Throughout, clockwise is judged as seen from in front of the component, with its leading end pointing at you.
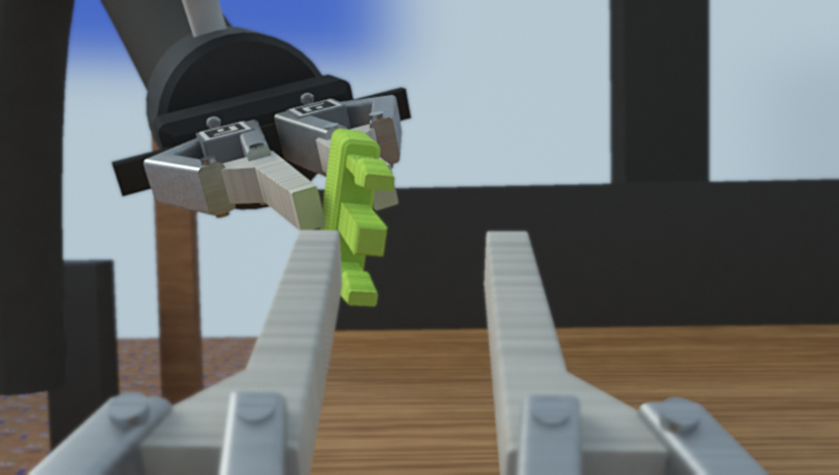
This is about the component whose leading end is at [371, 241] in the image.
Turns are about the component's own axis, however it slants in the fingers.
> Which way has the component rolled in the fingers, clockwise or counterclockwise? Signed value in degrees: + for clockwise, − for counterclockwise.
20
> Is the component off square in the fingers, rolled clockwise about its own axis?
yes
